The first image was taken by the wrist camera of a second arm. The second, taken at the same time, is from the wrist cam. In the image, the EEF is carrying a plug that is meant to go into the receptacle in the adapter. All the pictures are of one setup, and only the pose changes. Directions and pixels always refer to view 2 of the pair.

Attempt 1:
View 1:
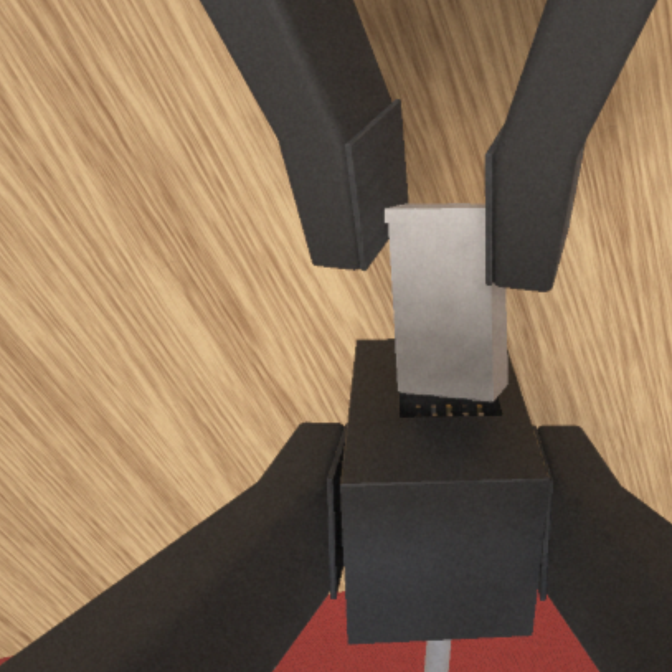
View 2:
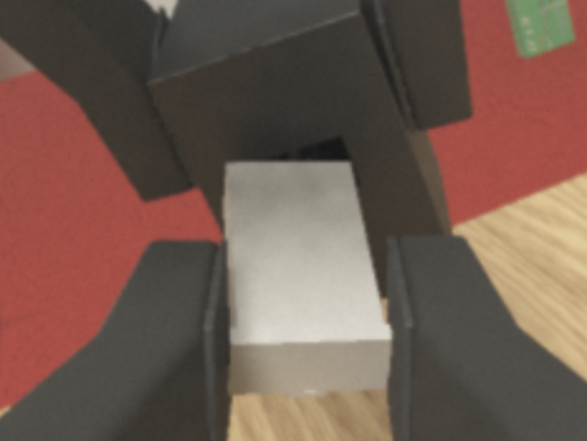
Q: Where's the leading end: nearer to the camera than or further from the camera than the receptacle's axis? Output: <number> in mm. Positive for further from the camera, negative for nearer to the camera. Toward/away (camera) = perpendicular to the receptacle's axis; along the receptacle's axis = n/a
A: -1.4
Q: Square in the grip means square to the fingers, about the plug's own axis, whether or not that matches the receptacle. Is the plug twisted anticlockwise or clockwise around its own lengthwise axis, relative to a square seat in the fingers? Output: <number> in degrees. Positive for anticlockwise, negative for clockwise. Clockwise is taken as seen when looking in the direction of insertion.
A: -6
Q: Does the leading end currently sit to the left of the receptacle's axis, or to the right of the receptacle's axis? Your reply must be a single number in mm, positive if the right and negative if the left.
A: -1.0
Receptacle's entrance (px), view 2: (294, 179)

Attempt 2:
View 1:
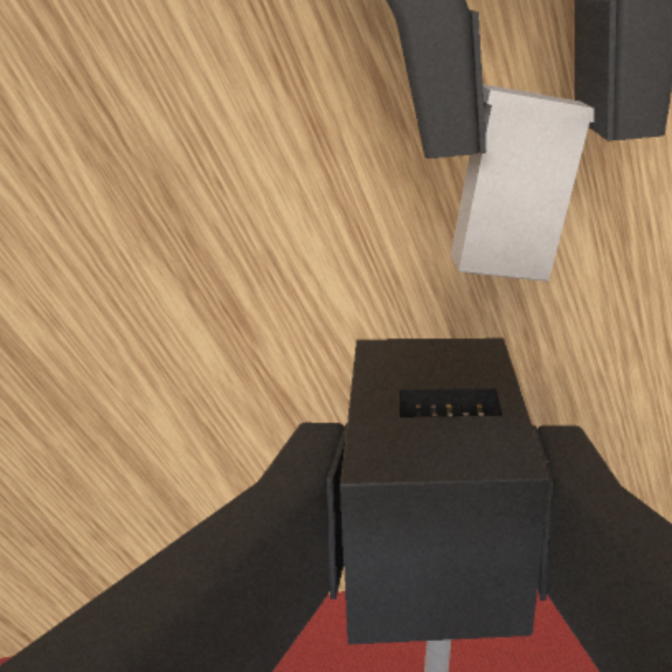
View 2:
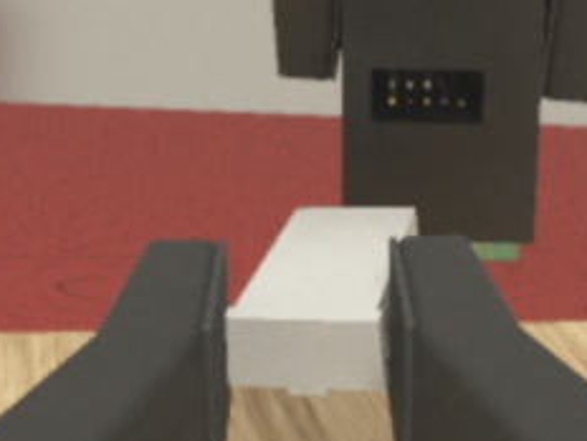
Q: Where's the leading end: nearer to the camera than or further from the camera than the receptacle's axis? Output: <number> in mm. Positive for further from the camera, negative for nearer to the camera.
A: 13.6
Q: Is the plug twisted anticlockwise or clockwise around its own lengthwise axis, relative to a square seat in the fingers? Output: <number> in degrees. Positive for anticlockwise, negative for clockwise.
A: 6
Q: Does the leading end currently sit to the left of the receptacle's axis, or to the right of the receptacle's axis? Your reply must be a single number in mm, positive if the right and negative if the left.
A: -8.0
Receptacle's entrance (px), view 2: (427, 96)
